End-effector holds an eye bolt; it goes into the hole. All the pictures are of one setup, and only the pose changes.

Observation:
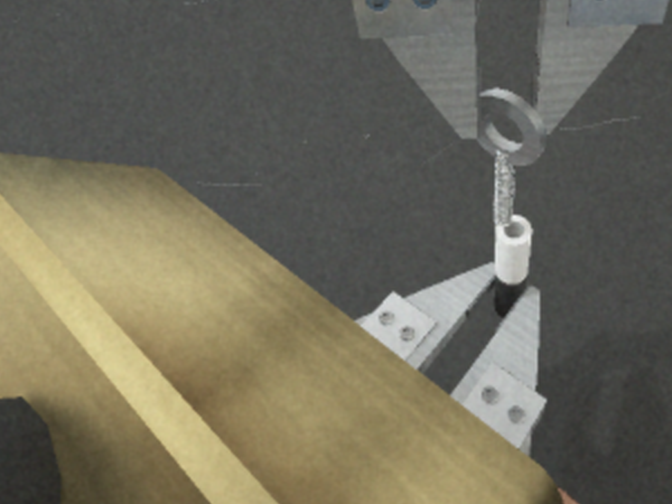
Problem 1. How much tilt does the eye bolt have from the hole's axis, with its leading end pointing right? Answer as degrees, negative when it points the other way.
0

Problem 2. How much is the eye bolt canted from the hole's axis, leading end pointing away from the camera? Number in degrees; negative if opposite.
0

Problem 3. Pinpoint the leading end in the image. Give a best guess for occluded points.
(503, 219)

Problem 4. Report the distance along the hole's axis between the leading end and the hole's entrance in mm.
5 mm

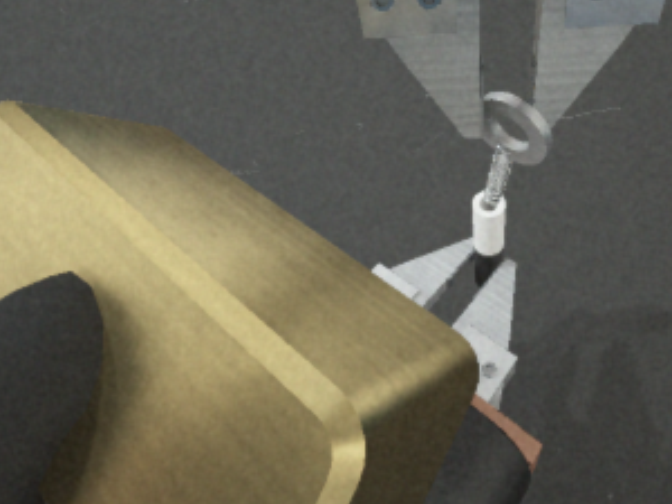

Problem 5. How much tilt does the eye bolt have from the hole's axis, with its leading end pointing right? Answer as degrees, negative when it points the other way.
-7

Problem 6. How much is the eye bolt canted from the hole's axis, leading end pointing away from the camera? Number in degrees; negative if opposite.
12

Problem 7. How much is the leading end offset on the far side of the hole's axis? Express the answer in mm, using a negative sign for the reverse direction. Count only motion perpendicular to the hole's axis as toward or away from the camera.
-6

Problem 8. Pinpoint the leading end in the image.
(492, 197)

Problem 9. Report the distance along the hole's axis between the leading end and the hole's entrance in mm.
10 mm

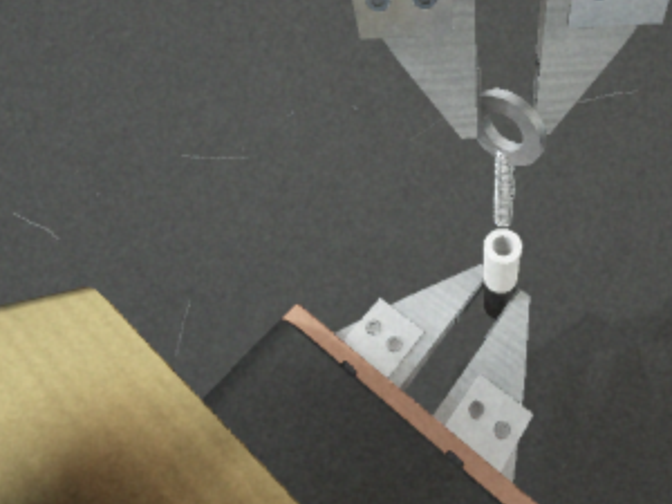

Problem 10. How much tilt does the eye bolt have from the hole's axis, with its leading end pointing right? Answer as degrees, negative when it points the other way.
1

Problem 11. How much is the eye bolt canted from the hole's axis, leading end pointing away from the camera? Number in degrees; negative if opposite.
-7

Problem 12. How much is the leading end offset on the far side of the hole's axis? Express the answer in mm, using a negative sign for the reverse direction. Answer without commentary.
6

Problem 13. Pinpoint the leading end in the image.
(503, 219)

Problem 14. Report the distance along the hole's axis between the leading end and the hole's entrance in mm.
3 mm

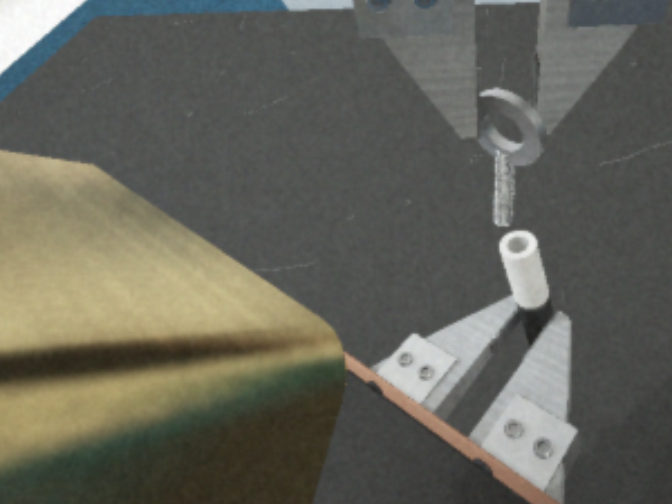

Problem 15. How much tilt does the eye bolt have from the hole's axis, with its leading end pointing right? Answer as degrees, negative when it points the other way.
-11

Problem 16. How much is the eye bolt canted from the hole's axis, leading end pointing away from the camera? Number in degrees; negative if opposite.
12

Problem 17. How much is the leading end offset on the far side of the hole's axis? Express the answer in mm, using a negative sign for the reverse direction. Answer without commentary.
6

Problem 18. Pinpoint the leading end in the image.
(503, 219)

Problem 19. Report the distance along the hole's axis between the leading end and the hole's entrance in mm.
4 mm

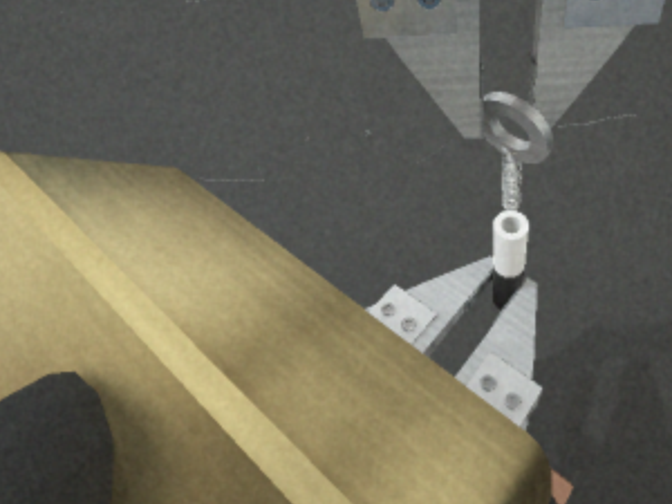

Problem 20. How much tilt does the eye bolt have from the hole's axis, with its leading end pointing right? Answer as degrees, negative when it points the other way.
1

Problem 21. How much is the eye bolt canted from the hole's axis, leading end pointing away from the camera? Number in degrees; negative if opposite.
8

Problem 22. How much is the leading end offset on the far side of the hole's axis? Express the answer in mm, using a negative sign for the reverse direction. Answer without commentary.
1

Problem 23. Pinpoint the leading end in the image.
(511, 203)

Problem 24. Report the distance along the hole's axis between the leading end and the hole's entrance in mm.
8 mm

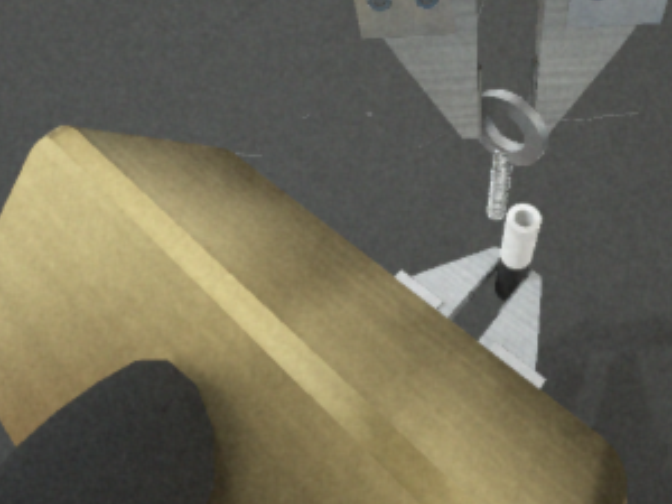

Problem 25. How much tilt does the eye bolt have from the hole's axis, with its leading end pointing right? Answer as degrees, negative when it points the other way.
0

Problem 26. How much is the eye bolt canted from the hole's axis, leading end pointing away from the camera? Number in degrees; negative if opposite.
1

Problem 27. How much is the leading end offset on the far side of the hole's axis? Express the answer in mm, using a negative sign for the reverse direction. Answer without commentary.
-5

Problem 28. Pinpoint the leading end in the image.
(495, 213)

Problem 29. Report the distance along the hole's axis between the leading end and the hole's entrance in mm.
7 mm
